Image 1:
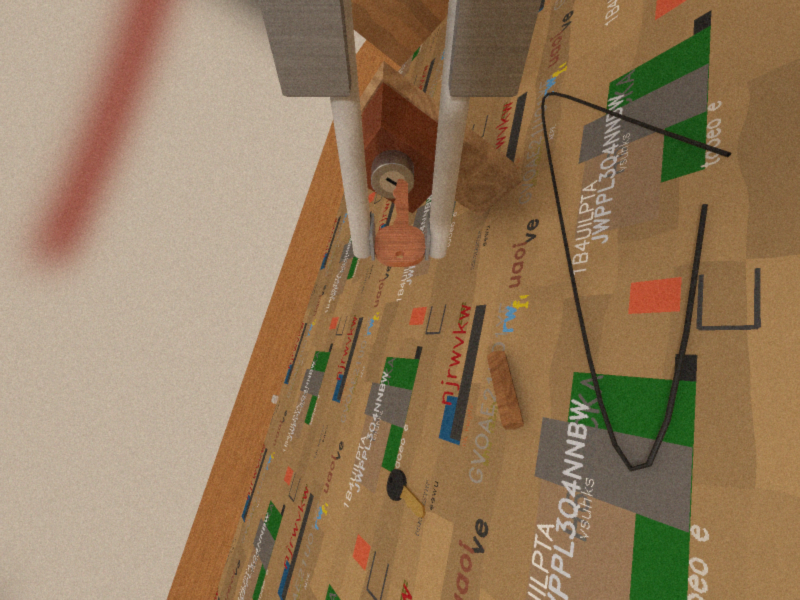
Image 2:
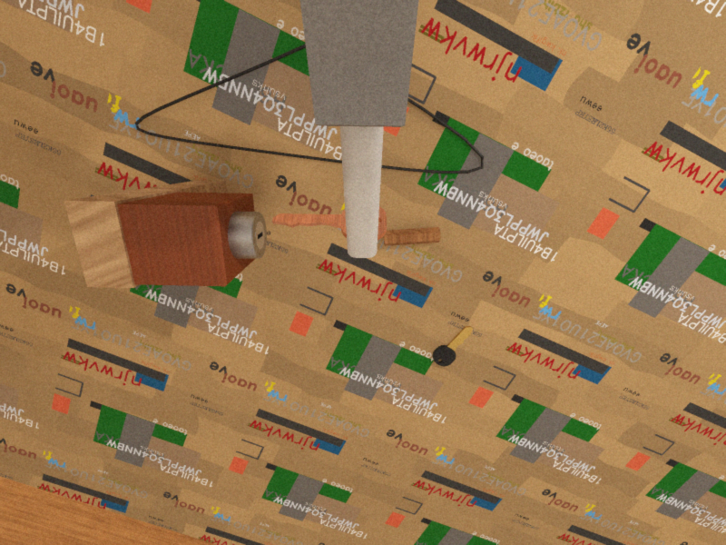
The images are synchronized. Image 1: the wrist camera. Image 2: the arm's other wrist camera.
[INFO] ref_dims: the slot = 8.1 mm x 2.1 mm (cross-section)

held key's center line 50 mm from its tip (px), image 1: [399, 254]
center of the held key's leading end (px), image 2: [273, 220]
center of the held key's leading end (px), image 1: [400, 180]
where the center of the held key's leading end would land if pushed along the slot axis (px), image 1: [400, 171]
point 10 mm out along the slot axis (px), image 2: [280, 235]
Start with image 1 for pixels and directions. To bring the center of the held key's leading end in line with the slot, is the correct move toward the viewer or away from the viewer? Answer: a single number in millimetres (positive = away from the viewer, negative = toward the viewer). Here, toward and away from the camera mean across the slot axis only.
+6.7
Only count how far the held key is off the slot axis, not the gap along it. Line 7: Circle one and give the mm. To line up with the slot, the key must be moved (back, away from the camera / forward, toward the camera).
Back, away from the camera, 6.7 mm
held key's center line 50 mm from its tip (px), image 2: [374, 222]
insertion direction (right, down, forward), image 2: [-1.00, -0.02, 0.01]
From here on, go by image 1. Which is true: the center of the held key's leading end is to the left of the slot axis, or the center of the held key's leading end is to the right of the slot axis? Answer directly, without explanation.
right
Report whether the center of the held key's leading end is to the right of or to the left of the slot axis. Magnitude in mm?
right, 3.9 mm
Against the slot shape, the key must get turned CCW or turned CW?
CW
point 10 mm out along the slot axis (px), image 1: [392, 194]
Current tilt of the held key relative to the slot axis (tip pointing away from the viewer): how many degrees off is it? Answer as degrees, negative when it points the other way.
0
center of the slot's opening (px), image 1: [392, 182]
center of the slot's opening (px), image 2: [260, 235]
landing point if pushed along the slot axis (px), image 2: [258, 220]
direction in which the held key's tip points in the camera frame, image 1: [0.00, -0.82, 0.57]
